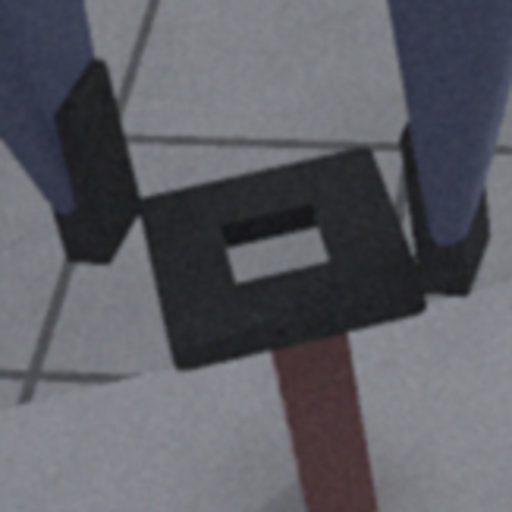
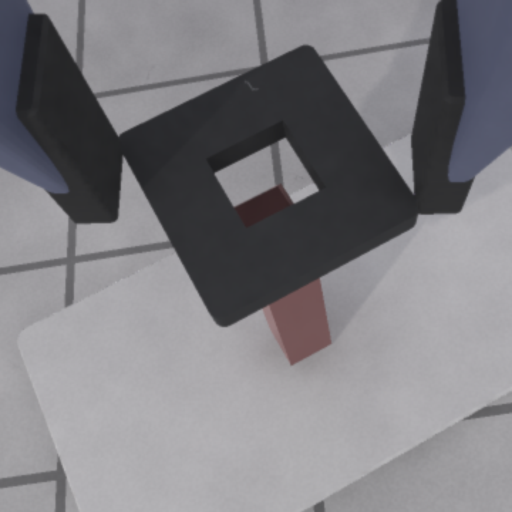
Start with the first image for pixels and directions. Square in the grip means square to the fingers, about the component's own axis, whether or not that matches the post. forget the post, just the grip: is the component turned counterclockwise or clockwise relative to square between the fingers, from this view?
counterclockwise
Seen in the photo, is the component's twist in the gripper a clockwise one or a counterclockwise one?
It's a counterclockwise twist.
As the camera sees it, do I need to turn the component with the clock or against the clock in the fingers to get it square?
with
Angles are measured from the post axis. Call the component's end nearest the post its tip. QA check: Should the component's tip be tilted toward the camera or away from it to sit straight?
The tip should be tilted 8° away from the camera.
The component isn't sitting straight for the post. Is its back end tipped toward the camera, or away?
Away
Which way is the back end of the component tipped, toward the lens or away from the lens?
Away from the lens
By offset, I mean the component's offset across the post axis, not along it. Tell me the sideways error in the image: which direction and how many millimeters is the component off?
Left, 2 mm
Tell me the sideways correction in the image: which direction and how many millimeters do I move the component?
Right, 2 mm
